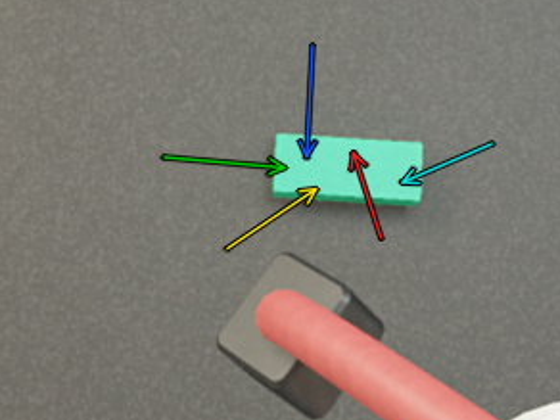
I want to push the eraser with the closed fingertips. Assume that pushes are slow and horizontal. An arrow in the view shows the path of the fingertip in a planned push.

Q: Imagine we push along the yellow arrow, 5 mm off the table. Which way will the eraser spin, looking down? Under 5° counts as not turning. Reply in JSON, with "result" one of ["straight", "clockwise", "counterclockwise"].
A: {"result": "clockwise"}
